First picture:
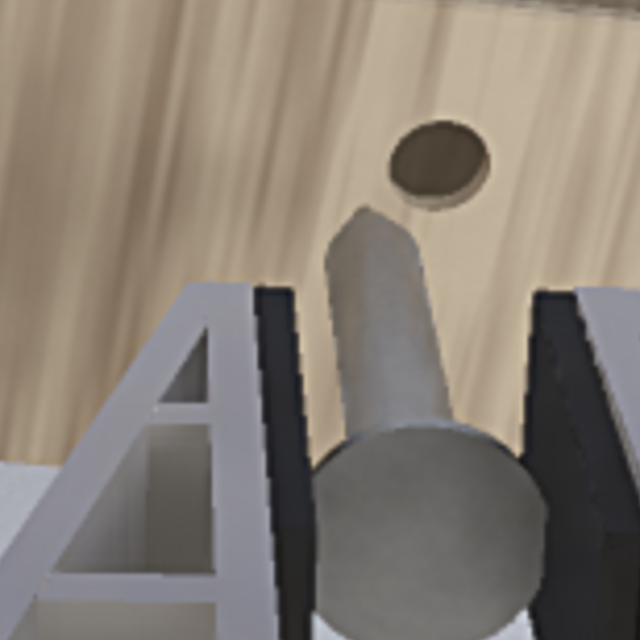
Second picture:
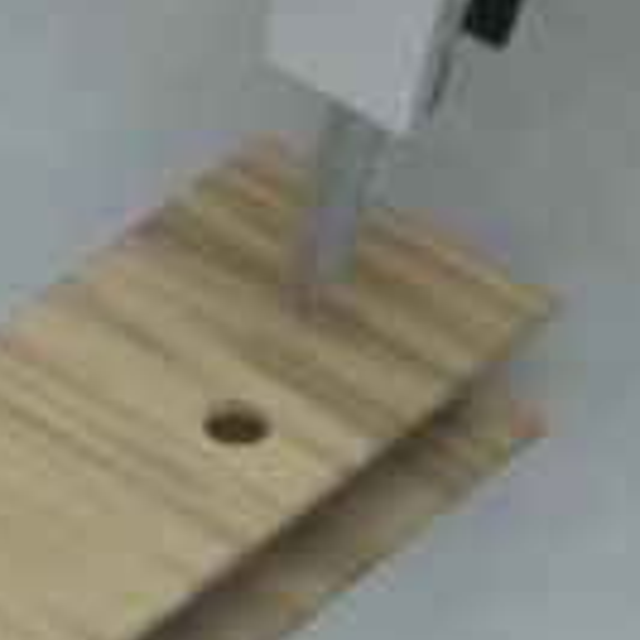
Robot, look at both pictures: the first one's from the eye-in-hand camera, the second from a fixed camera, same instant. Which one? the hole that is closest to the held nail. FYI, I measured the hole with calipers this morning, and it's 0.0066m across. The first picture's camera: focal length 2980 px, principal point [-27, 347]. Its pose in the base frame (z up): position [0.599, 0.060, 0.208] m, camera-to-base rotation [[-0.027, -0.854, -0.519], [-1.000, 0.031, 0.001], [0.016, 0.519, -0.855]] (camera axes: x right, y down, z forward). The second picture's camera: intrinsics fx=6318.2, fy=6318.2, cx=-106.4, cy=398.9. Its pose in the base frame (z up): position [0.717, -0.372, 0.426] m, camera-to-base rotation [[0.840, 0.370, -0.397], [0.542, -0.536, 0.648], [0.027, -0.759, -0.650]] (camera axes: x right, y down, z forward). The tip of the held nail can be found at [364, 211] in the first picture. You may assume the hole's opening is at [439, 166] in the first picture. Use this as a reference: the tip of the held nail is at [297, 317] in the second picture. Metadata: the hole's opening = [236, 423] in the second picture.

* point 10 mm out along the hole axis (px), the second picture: [243, 341]
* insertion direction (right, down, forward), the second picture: [-0.03, 0.76, 0.65]
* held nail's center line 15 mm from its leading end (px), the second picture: [333, 196]
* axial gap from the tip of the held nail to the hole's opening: 9.8 mm
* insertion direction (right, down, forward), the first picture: [-0.02, -0.52, 0.85]

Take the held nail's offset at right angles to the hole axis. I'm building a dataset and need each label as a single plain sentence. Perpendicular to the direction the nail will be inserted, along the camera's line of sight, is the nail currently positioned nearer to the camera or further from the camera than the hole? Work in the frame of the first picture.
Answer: It is positioned nearer to the camera.

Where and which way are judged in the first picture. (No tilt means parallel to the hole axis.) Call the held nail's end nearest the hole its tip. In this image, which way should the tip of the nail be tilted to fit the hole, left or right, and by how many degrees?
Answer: Left, 2 degrees
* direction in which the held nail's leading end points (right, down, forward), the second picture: [-0.18, 0.74, 0.65]
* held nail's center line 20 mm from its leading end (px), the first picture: [385, 339]
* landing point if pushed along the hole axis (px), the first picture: [344, 138]
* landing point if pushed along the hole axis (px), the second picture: [289, 396]

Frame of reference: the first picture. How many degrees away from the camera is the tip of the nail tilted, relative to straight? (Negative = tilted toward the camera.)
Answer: 9°

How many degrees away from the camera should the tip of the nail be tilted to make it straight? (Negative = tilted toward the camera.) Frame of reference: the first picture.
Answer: -9°

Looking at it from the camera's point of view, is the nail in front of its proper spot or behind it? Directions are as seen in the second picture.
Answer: behind
